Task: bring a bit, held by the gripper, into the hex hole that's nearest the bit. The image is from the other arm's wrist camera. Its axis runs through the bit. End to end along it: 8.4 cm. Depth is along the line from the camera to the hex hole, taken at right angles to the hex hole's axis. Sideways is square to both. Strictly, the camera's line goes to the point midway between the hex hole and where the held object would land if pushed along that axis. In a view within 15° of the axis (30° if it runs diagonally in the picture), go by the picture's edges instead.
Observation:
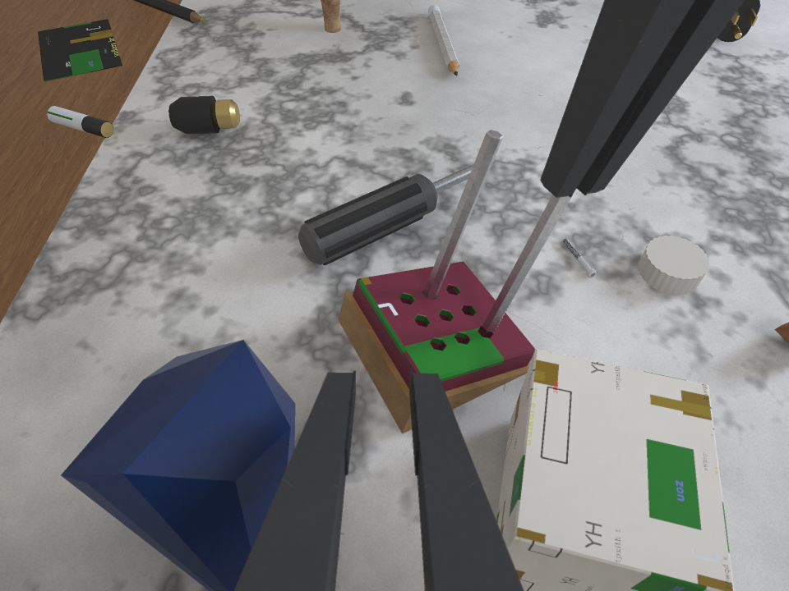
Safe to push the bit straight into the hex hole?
Not yet. Swing the bit's back end 8° away from the viewer, pivoting on its tip. Then push it straight in.
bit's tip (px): (489, 326)
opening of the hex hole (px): (485, 331)
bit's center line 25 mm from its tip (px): (510, 288)
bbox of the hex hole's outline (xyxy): [477, 326, 492, 337]
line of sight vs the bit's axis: 42°
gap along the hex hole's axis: 0.004 m
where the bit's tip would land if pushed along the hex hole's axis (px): (486, 333)
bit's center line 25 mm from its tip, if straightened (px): (512, 283)
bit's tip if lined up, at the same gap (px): (488, 325)
